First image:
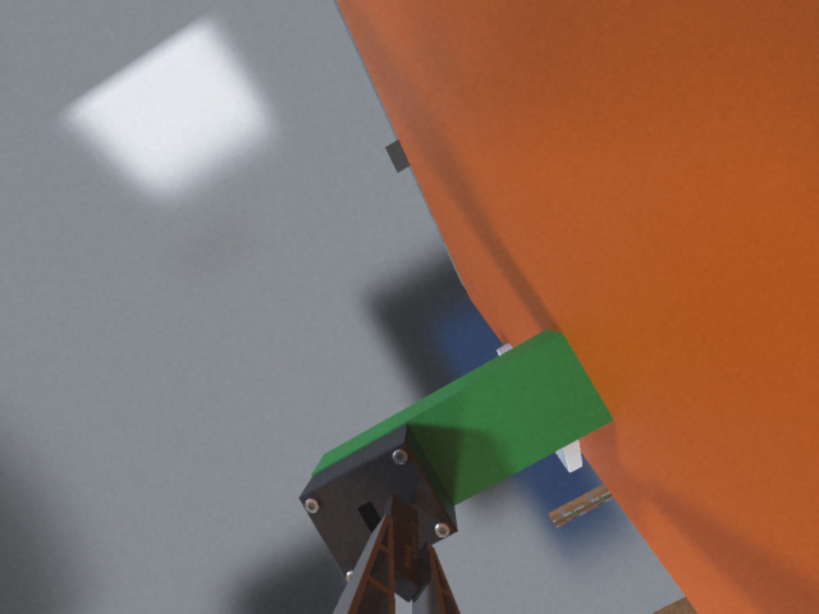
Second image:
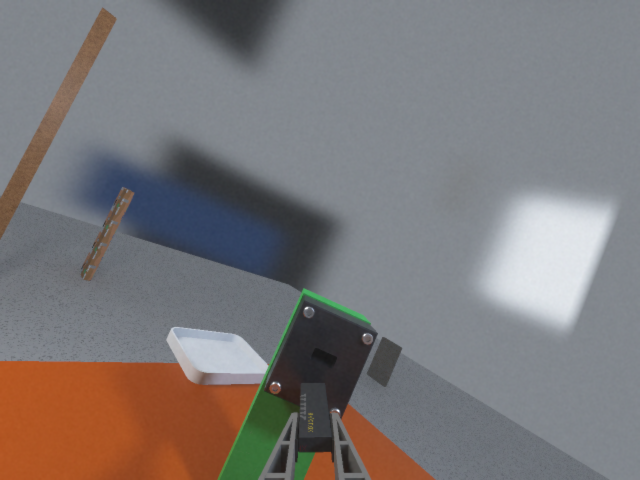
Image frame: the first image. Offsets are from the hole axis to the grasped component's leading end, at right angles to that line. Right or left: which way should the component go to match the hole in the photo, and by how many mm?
Left, 13 mm
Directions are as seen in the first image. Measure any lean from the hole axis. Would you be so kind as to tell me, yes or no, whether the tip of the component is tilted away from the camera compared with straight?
Yes
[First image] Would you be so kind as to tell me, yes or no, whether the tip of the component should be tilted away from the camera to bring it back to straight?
No
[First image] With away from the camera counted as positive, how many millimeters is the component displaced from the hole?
-11 mm
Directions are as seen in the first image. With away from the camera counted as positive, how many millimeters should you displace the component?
11 mm
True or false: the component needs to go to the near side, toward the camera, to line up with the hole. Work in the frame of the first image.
False
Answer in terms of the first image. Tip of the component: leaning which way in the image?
Left
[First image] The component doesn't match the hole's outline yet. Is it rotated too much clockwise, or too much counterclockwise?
It's rotated too much counterclockwise.
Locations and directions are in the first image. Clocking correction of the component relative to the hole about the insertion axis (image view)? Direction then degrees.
CW 24 deg
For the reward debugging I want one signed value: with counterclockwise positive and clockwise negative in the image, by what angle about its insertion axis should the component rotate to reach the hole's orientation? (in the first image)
-24°
